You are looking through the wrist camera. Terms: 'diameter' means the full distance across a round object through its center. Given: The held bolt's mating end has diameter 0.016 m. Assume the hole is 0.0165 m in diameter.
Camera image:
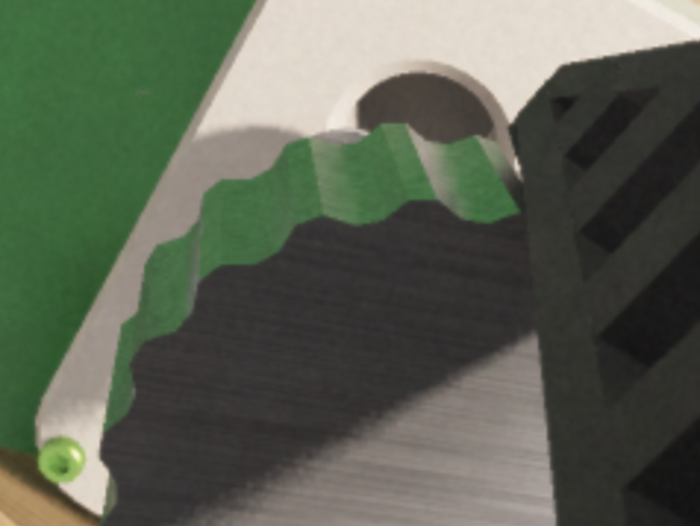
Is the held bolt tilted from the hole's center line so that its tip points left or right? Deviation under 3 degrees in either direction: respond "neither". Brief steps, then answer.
Tip at (342, 198)
30 mm back along its center line: (382, 372)
If it were straight, that would be at (287, 341)
The difference has a component of 101.0 px right
At about 13.79 px/mm, that's 101.0 / 13.79 = 7.3 mm
Its tail end leans asin(7.3 / 30) = 14° that way, so its tip points left
=> left
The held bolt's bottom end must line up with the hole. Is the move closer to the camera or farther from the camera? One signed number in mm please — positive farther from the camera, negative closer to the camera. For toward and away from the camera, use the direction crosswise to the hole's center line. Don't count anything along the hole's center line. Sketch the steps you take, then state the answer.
Tip at (342, 198), hole at (418, 153)
Gap along the axis ≈ 6.6 mm
Pushed straight in, it lands at (351, 177)
Its miss has a component of 43.2 px farther from the camera
Scale that way ≈ 9.07 px/mm
Offset = 43.2 / 9.07 = 4.8 mm
=> -4.8
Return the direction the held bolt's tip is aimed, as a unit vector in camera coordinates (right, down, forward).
[-0.10, -0.28, 0.95]
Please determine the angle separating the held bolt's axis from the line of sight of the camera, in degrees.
26
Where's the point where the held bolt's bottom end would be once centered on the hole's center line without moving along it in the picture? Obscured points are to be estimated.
(413, 173)
